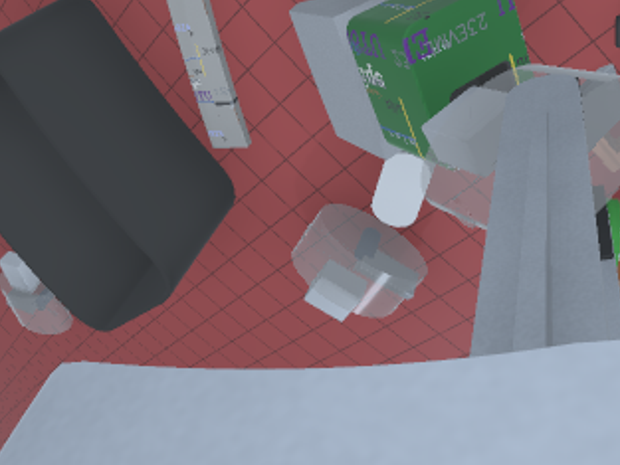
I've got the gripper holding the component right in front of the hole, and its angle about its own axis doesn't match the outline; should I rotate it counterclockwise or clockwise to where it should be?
Rotate it 7° clockwise.

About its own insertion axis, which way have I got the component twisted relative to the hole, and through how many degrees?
Counterclockwise, through 7 degrees.

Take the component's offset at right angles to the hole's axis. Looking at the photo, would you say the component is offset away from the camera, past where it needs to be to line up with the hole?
No

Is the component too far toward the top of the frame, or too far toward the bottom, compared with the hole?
Too far toward the bottom

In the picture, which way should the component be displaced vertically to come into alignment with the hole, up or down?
Up

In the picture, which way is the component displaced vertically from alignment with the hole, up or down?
Down

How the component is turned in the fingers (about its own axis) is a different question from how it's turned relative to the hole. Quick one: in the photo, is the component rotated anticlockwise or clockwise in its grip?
It's rotated anticlockwise in its grip.
